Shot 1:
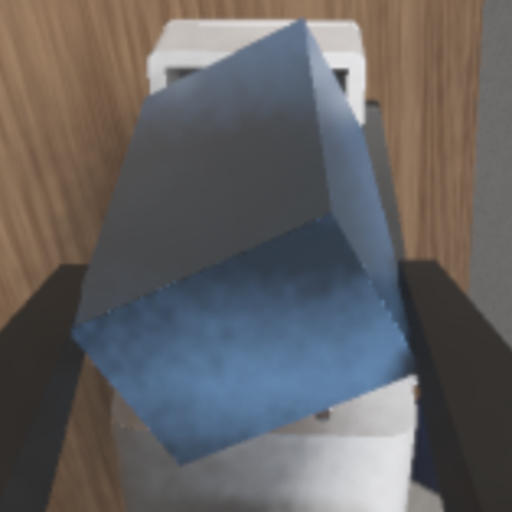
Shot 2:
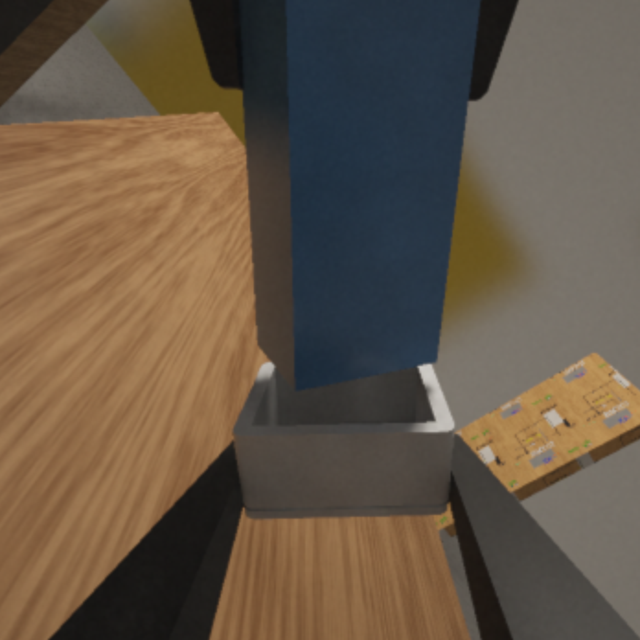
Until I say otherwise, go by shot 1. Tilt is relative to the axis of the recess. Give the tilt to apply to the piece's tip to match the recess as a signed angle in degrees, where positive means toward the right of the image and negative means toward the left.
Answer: +3°
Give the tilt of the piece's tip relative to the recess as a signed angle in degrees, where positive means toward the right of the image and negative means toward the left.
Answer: -3°
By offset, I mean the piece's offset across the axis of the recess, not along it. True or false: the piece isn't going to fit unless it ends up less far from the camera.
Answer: False
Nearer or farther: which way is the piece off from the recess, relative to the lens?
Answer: Nearer
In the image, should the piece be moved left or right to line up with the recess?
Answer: Right
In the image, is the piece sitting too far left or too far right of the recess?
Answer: Left
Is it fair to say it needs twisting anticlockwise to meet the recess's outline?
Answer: No
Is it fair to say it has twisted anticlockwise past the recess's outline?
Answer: Yes
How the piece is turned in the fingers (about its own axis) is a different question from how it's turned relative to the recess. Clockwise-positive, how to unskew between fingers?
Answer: +27°
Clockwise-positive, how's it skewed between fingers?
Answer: -27°
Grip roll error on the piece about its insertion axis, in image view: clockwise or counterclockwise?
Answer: counterclockwise
